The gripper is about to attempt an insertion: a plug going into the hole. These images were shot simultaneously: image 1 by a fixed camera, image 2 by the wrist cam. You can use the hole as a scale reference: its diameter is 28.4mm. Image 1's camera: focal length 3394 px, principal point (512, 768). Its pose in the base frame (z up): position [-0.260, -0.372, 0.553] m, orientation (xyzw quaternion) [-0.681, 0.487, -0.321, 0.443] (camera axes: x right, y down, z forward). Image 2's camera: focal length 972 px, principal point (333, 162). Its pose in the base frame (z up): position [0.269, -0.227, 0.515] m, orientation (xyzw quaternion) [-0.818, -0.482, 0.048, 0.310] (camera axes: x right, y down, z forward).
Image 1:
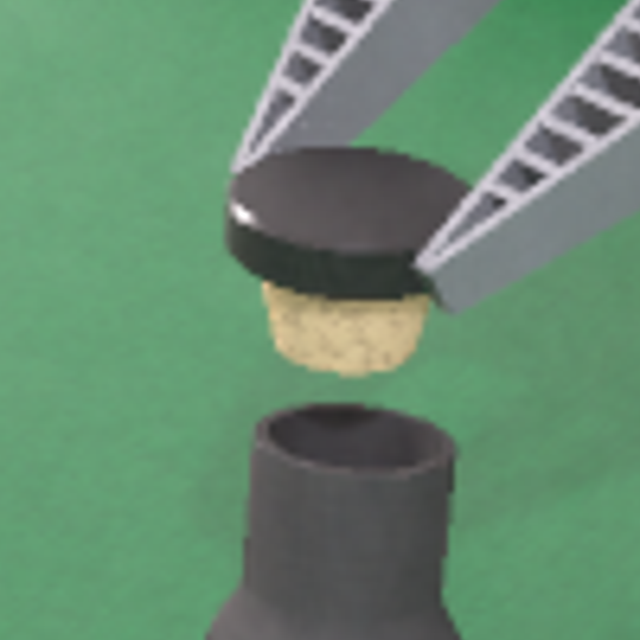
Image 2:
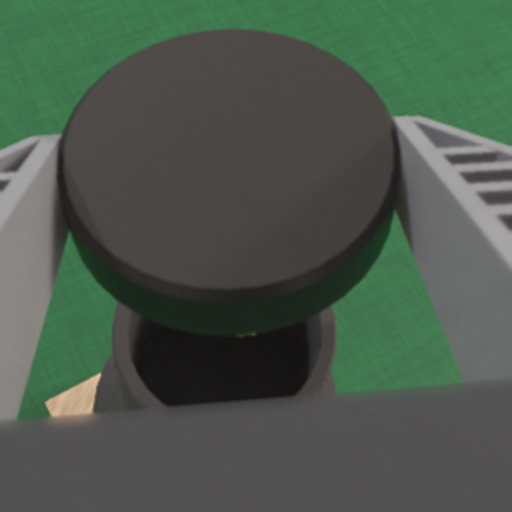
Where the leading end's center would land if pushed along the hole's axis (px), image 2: (231, 308)
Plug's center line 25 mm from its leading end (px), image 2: (230, 146)
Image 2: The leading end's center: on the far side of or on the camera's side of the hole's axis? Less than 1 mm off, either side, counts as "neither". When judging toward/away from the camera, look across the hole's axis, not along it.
Far side
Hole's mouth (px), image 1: (355, 437)
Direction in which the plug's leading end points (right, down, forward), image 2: [-0.05, 0.60, 0.80]
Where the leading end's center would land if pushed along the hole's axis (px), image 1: (336, 439)
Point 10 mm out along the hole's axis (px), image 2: (229, 301)
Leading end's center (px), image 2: (237, 261)
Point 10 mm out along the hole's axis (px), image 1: (360, 378)
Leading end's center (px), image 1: (345, 341)
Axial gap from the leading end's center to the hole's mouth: 16.3 mm
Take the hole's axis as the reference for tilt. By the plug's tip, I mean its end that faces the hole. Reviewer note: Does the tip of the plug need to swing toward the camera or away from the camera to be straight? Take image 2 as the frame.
The tip needs to swing 5.5° away from the camera.
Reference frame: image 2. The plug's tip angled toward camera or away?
toward
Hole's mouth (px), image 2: (226, 328)
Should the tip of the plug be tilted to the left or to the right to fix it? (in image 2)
The tip should be tilted to the left.
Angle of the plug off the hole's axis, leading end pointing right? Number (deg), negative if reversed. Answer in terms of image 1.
1.5
